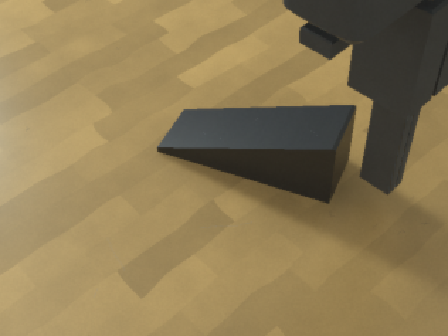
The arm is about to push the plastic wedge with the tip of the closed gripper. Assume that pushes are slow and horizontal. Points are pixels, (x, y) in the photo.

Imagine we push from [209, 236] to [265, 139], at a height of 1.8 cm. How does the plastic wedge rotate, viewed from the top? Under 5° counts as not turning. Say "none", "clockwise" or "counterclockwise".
clockwise
